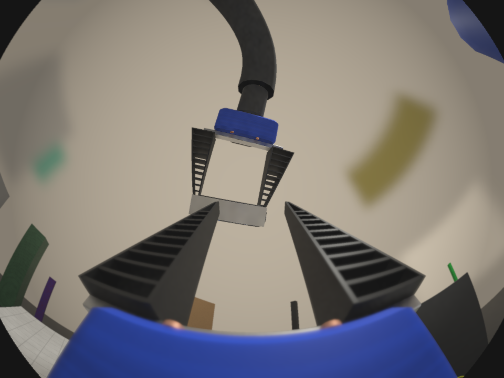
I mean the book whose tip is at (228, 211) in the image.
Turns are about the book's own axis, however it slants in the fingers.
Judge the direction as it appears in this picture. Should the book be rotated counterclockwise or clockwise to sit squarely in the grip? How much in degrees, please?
clockwise, 2°
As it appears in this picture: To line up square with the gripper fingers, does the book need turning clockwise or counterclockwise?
clockwise
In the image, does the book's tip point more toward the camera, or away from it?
toward
